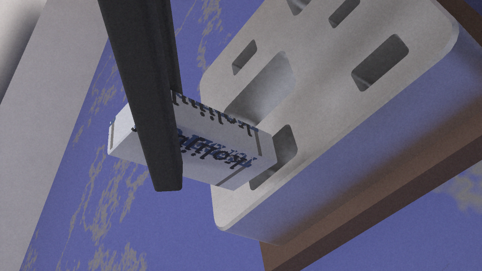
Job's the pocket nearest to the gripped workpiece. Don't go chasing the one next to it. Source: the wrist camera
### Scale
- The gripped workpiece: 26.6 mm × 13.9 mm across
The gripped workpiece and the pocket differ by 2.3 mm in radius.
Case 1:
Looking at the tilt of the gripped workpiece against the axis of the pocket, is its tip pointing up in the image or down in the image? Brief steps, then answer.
Tip at [252, 163]
50 mm back along its center line: [146, 124]
If it were straight, that would be at [143, 118]
The difference has a component of 4.4 px down in the image
At about 2.93 px/mm, that's 4.4 / 2.93 = 1.5 mm
Its rear end leans asin(1.5 / 50) = 2° that way, so its tip points up in the image
Final answer: up

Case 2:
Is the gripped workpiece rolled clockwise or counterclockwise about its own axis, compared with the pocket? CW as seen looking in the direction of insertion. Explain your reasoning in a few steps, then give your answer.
Across its tip, its midline runs from [250, 150] to [254, 176]
Matched to the pocket, that would run from [249, 151] to [256, 175]
So it's rolled about 6° clockwise
Final answer: clockwise

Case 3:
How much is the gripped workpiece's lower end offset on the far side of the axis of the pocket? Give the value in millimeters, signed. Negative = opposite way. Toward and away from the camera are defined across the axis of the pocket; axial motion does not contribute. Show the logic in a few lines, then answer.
Tip at [252, 163], pocket at [269, 157]
Gap along the axis ≈ 11.5 mm
Pushed straight in, it lands at [272, 171]
Its miss has a component of 8.1 px closer to the camera
Scale that way ≈ 1.41 px/mm
Offset = 8.1 / 1.41 = 5.7 mm
Final answer: -5.7

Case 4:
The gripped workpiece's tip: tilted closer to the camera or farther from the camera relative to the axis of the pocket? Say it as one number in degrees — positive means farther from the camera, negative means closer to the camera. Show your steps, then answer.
If it were straight, the gripped workpiece would be seen about 55° from end-on
It's seen about 50° from end-on
Its rear end leans 55 - 50 = 5° closer to the camera, so its tip points farther from the camera
Final answer: 5

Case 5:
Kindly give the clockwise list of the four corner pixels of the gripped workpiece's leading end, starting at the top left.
[230, 164], [271, 135], [277, 162], [234, 190]

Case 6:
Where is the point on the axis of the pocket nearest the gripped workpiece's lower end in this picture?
[250, 149]
